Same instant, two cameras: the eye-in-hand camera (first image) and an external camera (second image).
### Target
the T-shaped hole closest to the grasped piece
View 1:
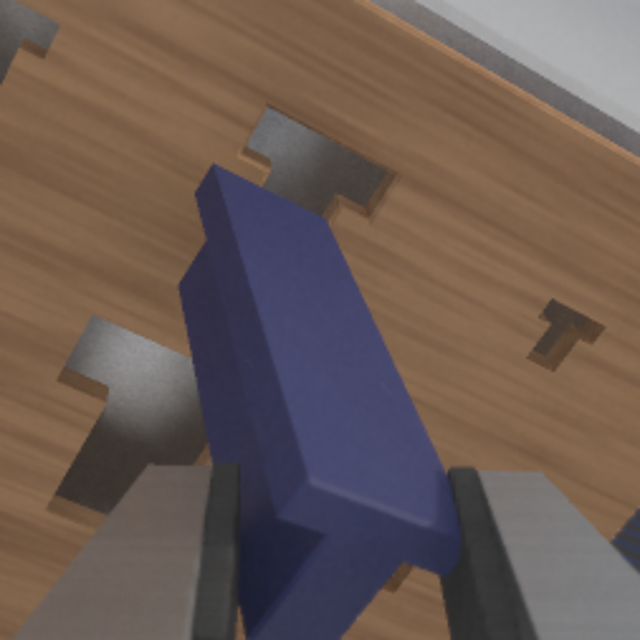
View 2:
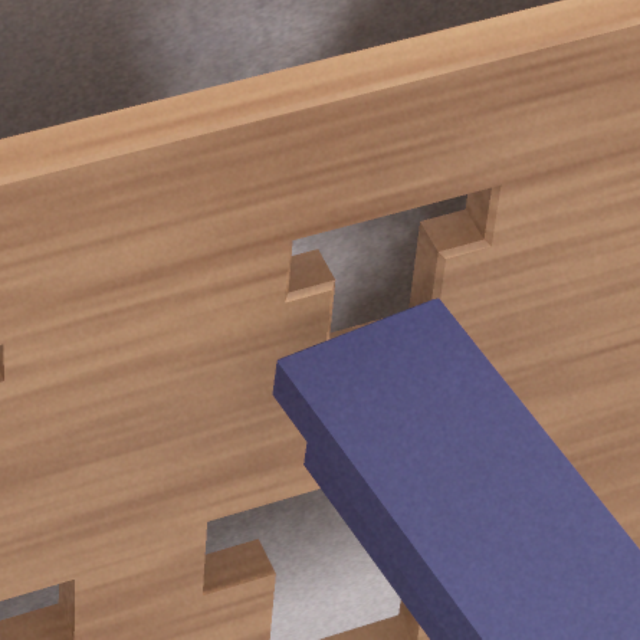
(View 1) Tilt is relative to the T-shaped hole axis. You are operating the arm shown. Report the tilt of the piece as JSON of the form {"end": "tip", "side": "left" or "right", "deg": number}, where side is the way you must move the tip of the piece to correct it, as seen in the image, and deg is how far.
{"end": "tip", "side": "right", "deg": 6}

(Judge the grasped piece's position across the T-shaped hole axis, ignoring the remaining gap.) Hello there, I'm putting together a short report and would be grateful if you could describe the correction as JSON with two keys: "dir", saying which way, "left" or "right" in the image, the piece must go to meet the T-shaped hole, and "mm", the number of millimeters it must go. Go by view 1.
{"dir": "right", "mm": 7.9}

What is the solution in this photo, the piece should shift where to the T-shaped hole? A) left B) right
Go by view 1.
B

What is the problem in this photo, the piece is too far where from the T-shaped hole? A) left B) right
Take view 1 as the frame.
A

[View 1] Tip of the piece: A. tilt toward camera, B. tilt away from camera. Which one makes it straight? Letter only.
B

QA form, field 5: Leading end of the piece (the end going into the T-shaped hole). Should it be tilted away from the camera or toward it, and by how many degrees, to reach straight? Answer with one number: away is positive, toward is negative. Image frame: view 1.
5°

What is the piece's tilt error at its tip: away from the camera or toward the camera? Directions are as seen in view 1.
The tip is off by 5° toward the camera.

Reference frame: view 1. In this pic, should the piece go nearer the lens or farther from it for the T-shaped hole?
Nearer

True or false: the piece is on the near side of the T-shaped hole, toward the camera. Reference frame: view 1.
False

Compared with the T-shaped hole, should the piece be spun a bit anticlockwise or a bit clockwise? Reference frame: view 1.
anticlockwise
